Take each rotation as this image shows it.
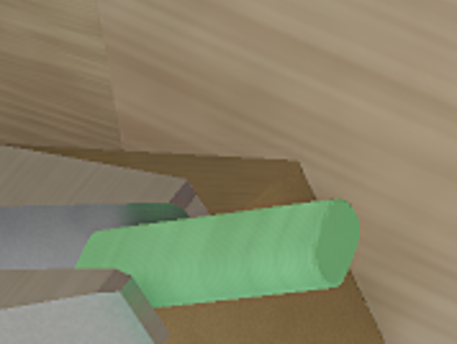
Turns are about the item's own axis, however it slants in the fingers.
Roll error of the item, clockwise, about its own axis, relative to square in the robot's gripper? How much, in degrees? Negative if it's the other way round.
-11
